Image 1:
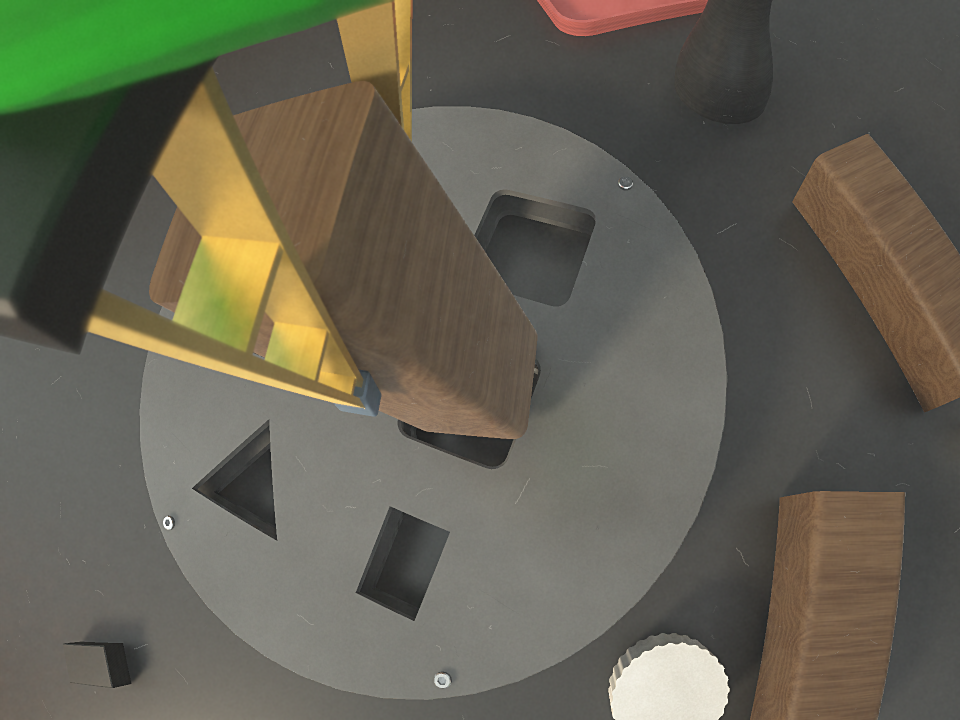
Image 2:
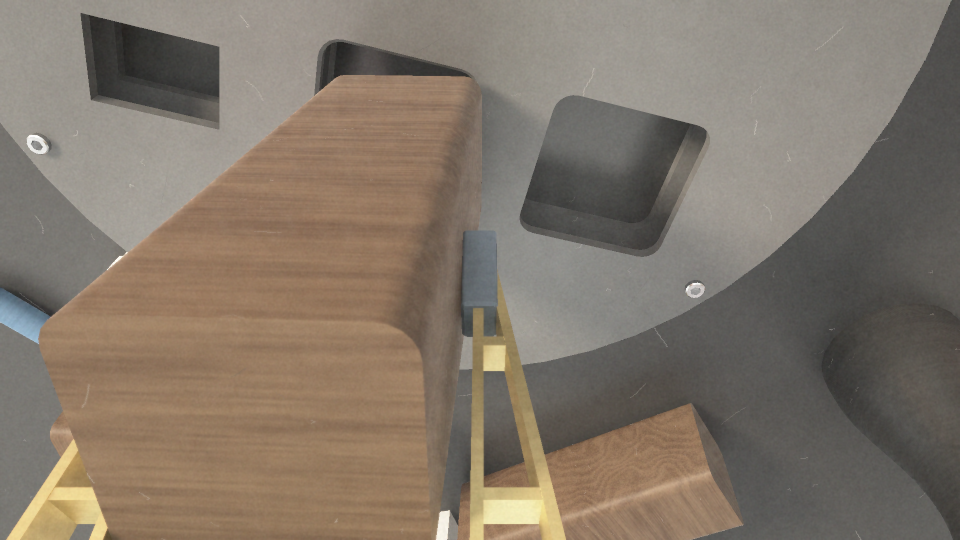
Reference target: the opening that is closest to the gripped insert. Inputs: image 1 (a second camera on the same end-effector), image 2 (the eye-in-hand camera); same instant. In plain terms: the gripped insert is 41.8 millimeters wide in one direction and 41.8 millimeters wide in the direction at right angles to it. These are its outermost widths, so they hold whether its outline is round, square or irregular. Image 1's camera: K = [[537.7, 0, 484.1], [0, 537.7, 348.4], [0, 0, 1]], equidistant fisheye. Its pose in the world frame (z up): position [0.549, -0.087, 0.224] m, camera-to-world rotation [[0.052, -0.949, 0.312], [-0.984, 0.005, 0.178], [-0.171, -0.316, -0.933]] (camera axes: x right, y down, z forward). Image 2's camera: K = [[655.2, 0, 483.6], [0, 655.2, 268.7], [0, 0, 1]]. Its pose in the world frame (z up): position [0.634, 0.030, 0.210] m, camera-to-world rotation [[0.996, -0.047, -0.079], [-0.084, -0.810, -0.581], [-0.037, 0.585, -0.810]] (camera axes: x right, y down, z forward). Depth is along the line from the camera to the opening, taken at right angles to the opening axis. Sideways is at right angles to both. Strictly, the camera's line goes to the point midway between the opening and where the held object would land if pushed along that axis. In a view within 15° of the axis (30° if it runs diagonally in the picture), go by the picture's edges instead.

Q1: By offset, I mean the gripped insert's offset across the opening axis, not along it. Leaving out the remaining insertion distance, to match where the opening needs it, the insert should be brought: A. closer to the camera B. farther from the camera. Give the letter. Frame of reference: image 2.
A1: A
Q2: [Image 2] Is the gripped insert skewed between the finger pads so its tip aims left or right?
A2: right
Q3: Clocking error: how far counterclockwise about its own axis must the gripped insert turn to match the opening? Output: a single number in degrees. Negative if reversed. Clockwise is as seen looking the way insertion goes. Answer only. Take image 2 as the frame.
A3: -14
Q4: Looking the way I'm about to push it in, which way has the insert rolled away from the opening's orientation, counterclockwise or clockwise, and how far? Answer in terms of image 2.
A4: Counterclockwise, 14°.
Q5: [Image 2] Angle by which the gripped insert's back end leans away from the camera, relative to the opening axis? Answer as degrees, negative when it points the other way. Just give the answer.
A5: -7
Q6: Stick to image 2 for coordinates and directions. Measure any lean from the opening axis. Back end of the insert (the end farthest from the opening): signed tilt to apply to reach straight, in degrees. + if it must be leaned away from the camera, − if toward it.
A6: 7°
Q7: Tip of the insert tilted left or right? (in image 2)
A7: Right
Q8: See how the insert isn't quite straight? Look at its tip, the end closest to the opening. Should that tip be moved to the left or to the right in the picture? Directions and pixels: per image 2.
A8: Left
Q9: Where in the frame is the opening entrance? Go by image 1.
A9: (468, 396)
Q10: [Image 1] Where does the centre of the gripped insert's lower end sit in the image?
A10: (476, 378)
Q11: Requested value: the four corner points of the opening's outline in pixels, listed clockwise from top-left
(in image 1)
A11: (438, 328), (542, 361), (501, 470), (395, 430)
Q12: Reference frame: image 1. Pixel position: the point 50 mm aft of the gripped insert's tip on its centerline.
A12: (419, 331)
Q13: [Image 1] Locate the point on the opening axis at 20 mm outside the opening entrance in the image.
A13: (456, 382)
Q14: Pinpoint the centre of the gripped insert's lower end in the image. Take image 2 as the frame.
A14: (408, 150)
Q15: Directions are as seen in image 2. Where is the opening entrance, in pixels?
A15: (390, 130)
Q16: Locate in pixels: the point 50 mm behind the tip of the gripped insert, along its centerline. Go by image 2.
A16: (373, 221)
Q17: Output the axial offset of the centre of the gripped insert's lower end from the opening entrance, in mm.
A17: 5.8 mm
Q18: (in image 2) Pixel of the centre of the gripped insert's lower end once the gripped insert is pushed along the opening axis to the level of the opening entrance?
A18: (410, 142)
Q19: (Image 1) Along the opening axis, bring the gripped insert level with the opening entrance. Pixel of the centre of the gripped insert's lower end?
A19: (479, 382)
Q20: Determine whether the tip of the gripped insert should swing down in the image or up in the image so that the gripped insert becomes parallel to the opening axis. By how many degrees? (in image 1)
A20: 0°
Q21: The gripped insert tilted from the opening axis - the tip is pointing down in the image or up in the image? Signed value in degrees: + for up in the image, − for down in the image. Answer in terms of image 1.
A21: 0
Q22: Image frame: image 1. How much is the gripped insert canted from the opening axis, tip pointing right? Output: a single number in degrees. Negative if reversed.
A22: 8
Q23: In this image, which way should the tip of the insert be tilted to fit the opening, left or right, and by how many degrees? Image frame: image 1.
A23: Left, 8 degrees
